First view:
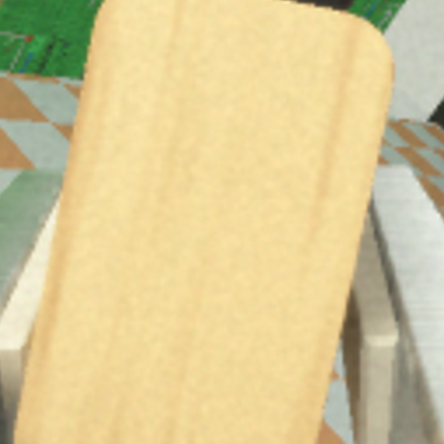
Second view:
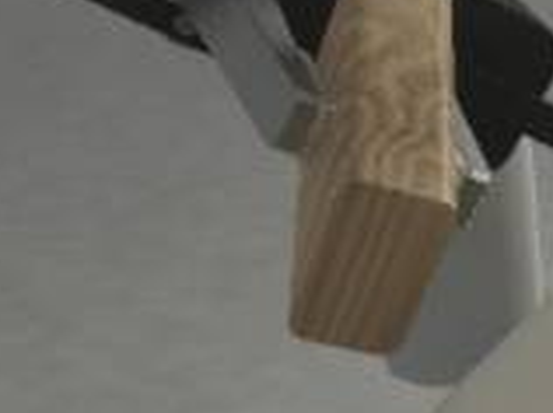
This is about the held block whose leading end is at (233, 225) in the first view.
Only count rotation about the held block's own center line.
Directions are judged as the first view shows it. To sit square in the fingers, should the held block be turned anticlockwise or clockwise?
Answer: Anticlockwise
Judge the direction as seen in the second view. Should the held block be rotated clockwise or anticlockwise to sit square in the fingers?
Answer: Clockwise
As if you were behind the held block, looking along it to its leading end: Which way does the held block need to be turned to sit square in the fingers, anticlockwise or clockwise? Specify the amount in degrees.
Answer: 12° anticlockwise
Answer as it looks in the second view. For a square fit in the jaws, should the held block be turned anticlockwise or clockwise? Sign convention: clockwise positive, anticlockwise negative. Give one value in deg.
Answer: 12
